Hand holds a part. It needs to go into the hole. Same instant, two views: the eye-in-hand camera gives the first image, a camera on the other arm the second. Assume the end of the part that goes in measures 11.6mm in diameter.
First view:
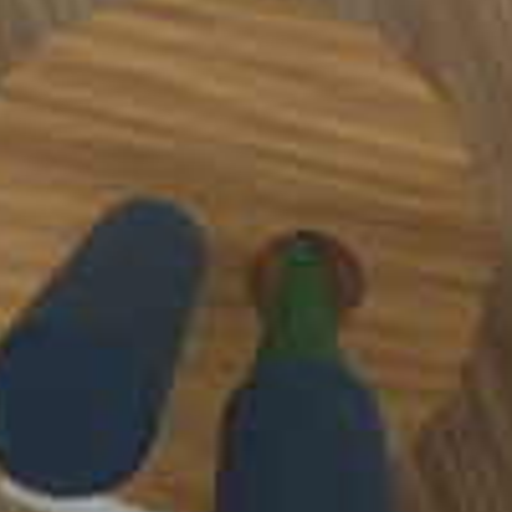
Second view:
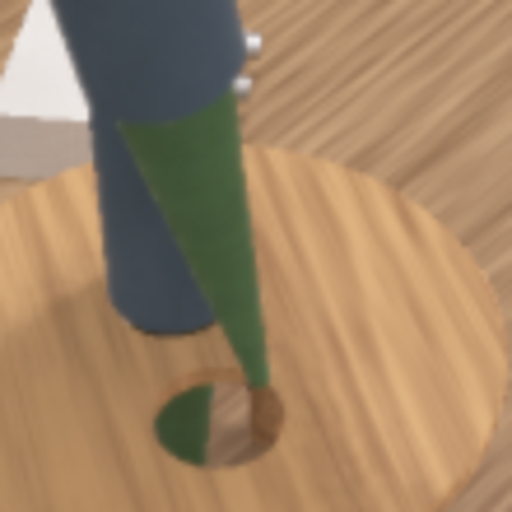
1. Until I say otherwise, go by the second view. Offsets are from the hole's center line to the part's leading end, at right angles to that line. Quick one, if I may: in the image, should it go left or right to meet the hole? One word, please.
left

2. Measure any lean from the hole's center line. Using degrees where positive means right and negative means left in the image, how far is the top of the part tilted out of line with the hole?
-9.8°

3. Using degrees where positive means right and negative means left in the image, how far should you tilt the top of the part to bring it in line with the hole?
9.8°

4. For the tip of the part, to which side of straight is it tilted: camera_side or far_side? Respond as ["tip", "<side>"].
["tip", "far_side"]

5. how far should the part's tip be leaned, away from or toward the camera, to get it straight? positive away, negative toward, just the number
-5.3°

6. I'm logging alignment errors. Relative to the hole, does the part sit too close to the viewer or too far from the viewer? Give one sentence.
It sits too far from the viewer.
